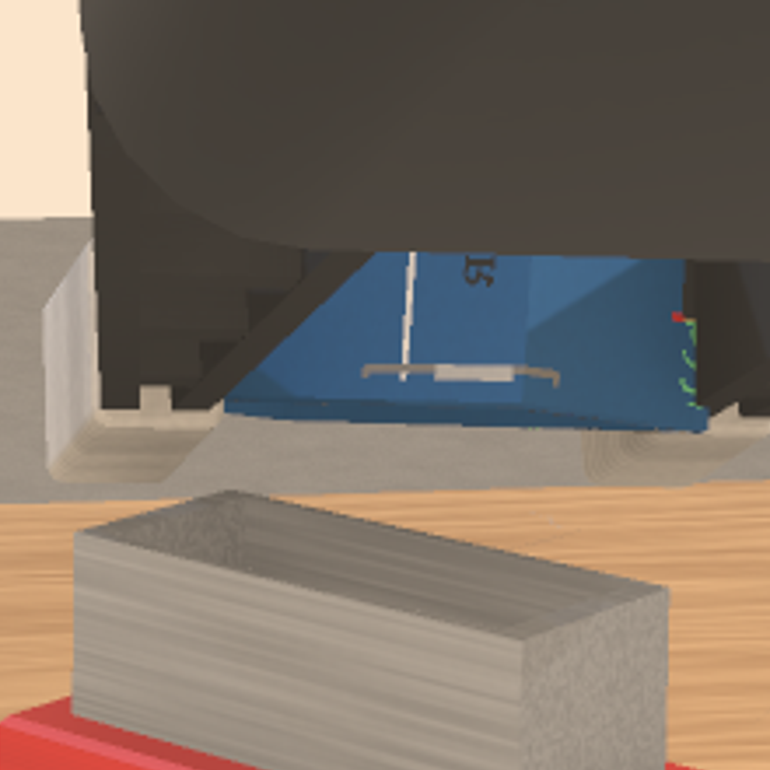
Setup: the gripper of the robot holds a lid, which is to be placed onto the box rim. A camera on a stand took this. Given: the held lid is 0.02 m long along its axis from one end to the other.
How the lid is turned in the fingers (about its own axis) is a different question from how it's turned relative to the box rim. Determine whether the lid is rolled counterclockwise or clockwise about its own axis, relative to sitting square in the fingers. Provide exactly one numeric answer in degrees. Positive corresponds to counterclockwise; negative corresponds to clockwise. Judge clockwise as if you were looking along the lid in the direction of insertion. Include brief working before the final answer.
Across its bottom, its midline runs from (191, 409) to (617, 421)
Square in the fingers, that would run from (314, 422) to (482, 406)
So it's rolled about 30° counterclockwise
So: 30
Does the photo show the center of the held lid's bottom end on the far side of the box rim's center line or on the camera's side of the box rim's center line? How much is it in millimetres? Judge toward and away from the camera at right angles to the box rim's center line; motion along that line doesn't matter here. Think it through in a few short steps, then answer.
Bottom at (391, 414), box rim at (364, 558)
Gap along the axis ≈ 7.1 mm
Pushed straight on, it lands at (390, 517)
Its miss has a component of 42.1 px away from the camera
Scale that way ≈ 3.88 px/mm
Offset = 42.1 / 3.88 = 10.9 mm
So: 10.9 mm to the far side
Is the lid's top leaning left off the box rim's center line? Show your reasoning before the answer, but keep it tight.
Bottom at (391, 414)
10 mm back along its center line: (402, 268)
If it were straight, that would be at (394, 270)
The difference has a component of 8.2 px right
At about 14.58 px/mm, that's 8.2 / 14.58 = 0.6 mm
Its top leans asin(0.6 / 10) = 3° that way, so its bottom points left
So: No
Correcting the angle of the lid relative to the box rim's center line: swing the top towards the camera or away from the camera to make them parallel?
Towards
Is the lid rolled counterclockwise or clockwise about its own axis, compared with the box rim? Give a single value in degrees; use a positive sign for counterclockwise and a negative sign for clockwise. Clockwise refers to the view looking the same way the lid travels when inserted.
-6
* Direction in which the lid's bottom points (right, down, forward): [-0.08, 0.98, -0.21]
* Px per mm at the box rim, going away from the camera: 4.1
